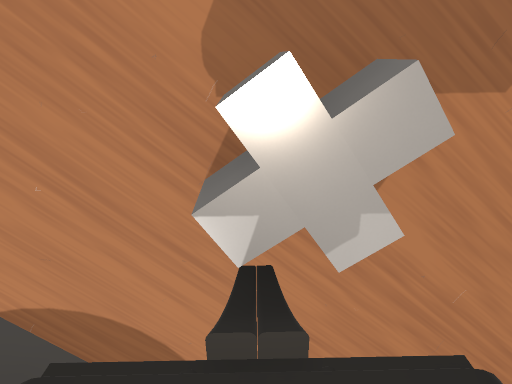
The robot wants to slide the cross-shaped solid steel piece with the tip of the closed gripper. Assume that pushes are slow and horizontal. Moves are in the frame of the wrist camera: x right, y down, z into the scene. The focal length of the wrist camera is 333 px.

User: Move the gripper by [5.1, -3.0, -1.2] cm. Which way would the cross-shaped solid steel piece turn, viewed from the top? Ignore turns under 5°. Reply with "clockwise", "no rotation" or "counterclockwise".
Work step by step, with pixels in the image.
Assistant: The push goes from [256, 270] to [391, 198].
In the image, it goes mostly right.
The center of mass is at [309, 161].
The push's line passes below the center of mass.
Pushing right, below the center of mass, turns it counterclockwise.
Answer: counterclockwise
